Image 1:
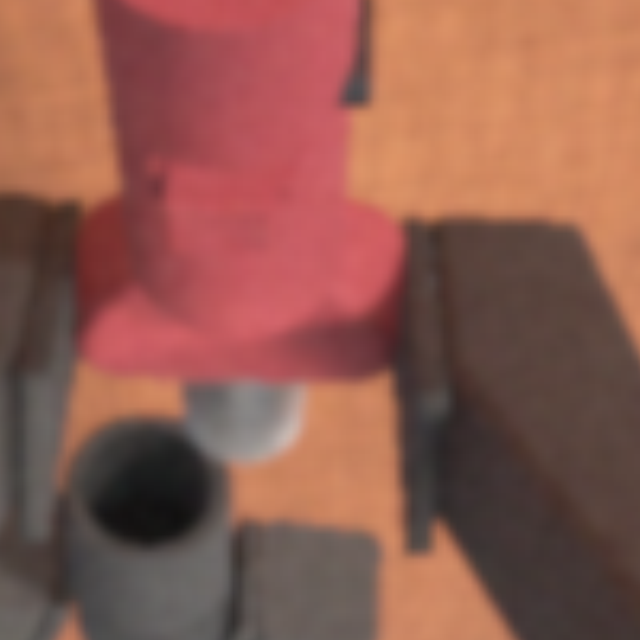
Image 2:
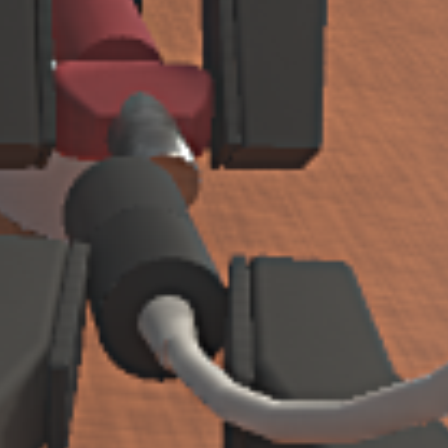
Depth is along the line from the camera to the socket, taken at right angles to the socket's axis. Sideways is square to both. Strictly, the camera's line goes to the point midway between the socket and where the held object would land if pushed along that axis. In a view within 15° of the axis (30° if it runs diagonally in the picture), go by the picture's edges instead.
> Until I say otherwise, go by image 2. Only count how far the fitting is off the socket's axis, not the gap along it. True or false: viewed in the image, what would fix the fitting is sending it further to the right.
False
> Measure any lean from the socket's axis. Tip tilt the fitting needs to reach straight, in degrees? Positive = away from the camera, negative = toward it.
-5°
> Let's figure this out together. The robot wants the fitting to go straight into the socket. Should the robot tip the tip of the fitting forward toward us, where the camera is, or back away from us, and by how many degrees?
Forward toward us, 5 degrees.
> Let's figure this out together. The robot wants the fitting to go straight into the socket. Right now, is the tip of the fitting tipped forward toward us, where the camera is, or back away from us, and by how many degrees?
Back away from us, 5 degrees.
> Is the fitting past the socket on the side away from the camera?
Yes
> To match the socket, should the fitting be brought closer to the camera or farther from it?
Closer
